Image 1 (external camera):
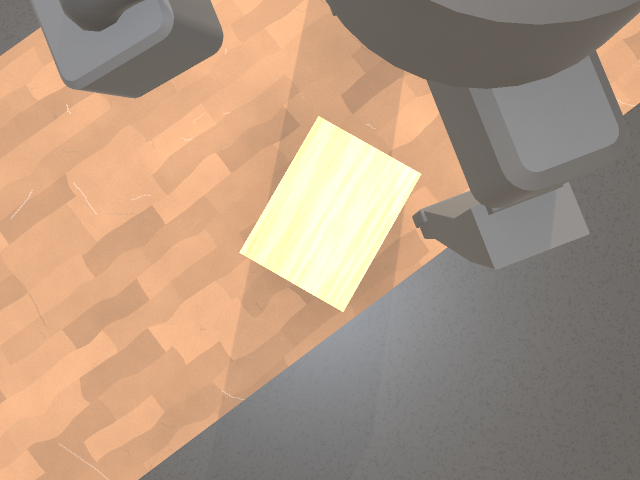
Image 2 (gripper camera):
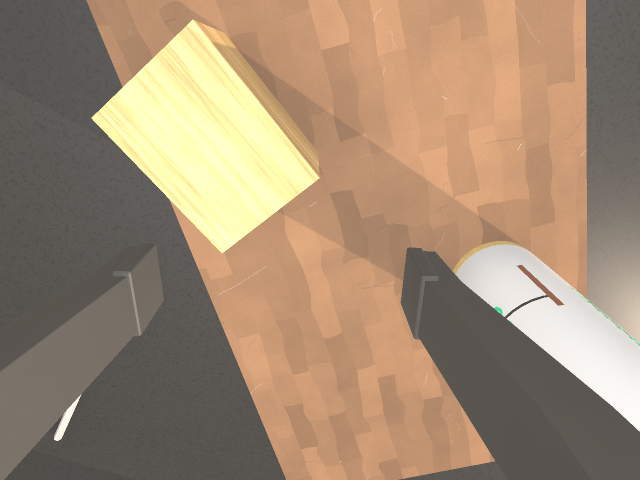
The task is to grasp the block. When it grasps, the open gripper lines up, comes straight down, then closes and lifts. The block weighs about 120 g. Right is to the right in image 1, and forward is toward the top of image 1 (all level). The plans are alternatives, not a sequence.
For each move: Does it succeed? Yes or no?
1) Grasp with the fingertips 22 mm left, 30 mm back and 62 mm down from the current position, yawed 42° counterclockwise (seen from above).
Yes
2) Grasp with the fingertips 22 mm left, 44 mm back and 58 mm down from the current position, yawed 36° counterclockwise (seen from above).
Yes
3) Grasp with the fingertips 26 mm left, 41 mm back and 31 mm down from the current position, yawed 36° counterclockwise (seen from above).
Yes
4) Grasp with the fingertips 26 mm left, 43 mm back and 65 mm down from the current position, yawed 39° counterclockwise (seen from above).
Yes
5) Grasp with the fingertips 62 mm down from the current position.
No
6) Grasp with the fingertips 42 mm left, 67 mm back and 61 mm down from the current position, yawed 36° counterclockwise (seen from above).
Yes
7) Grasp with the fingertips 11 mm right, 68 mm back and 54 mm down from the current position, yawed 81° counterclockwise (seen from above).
No
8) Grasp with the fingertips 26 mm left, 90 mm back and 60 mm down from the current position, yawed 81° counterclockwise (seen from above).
No
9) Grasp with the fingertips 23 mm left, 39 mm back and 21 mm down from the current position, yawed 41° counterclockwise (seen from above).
No
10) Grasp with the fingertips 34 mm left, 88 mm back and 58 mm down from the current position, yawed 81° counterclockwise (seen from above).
No
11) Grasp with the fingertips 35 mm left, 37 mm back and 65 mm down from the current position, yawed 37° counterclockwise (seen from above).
Yes
